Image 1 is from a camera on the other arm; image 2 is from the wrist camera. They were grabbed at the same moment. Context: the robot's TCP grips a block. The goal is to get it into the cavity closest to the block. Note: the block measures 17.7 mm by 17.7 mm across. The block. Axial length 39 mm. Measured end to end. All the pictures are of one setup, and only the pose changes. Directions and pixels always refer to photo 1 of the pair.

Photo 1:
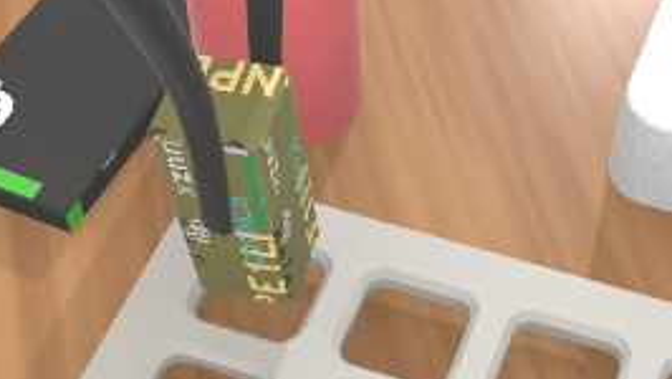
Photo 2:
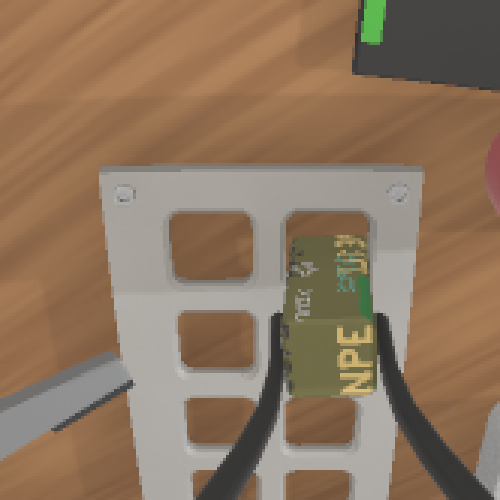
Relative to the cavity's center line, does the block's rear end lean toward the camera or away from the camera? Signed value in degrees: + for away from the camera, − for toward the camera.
-1
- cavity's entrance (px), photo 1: (260, 283)
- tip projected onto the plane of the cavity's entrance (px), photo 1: (264, 283)
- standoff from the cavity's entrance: 7.0 mm

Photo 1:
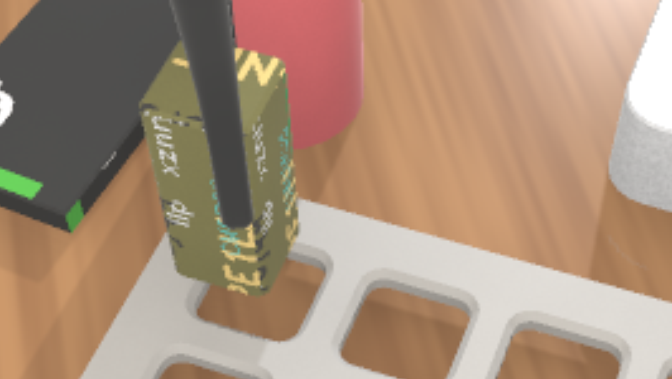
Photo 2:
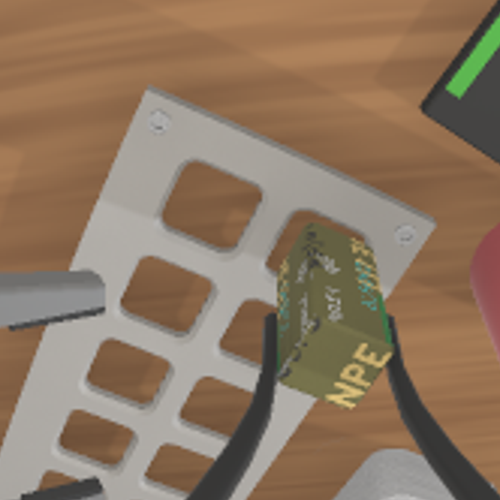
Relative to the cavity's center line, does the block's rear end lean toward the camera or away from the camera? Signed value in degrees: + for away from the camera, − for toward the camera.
0
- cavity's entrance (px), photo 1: (260, 283)
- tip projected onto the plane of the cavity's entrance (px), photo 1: (242, 277)
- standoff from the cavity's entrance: 7.6 mm

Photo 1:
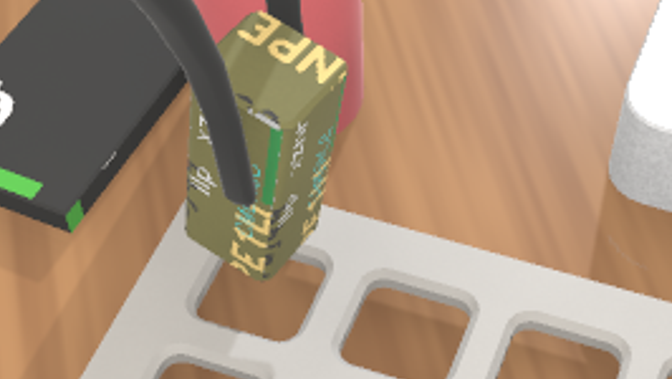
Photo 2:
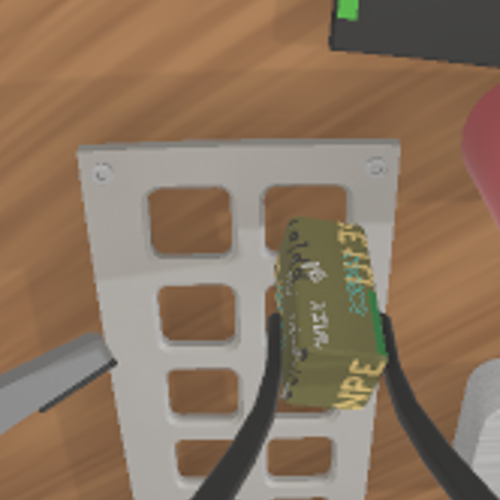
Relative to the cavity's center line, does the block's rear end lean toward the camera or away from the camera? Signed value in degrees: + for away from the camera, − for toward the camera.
-4
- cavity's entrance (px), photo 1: (260, 283)
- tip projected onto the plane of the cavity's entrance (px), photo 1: (257, 273)
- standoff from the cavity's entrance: 12.3 mm

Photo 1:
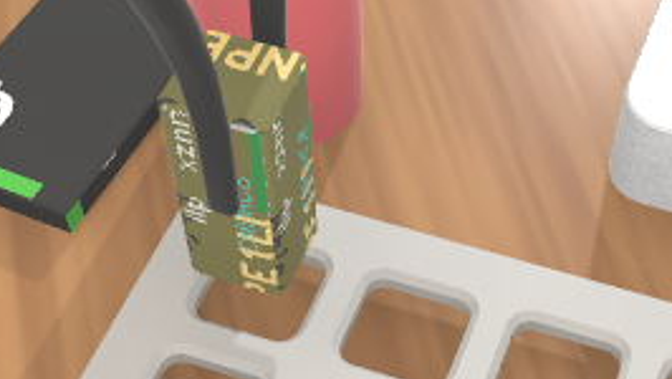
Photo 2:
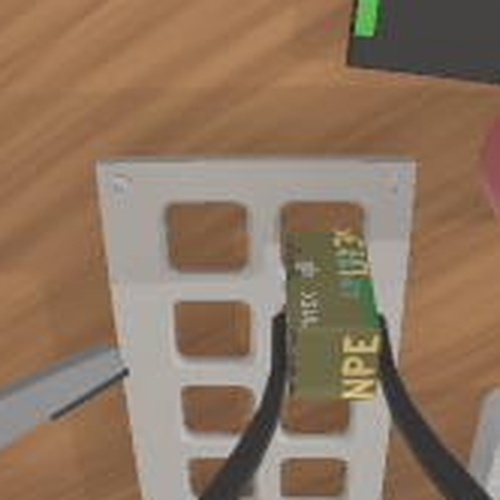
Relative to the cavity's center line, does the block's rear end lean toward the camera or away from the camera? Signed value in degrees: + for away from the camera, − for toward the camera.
0
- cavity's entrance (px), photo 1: (260, 283)
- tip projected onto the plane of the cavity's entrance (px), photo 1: (260, 283)
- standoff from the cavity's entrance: 10.0 mm

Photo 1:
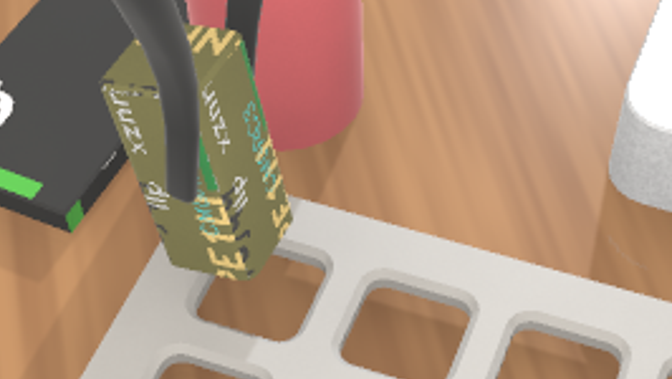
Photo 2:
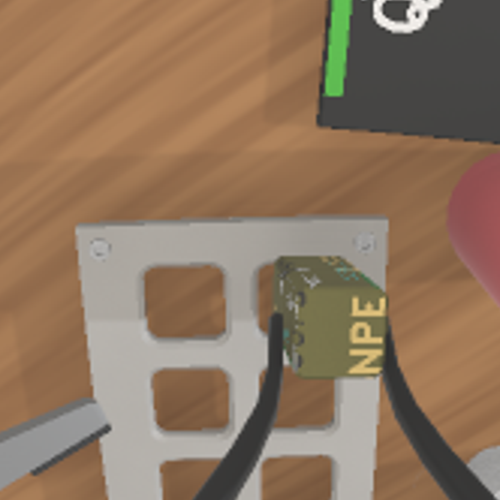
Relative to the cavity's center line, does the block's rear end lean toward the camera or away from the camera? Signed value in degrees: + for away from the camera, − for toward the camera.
8
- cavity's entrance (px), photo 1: (260, 283)
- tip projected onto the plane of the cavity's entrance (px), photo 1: (236, 266)
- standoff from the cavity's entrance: 6.9 mm

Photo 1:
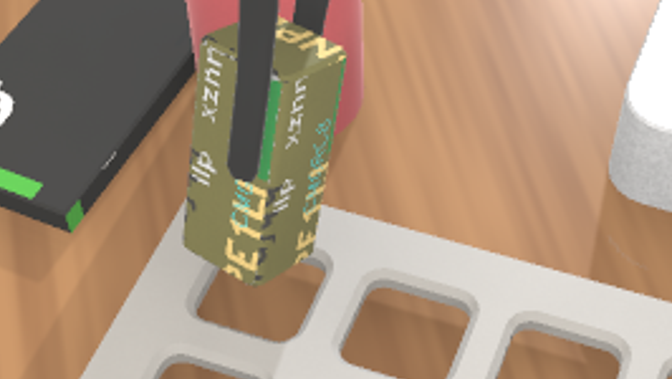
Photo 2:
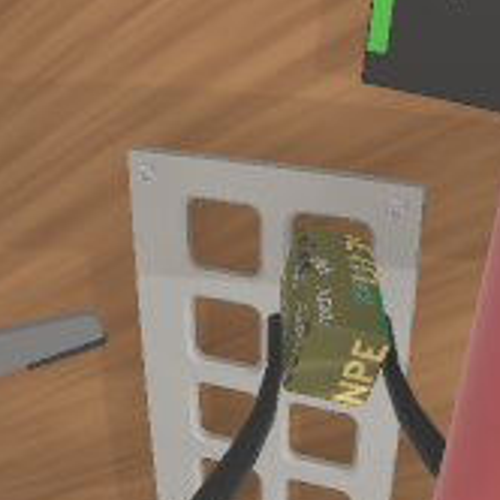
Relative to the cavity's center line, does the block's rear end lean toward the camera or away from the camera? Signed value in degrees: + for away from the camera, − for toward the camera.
15
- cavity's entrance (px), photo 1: (260, 283)
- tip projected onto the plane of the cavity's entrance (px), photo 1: (251, 275)
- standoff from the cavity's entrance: 7.0 mm
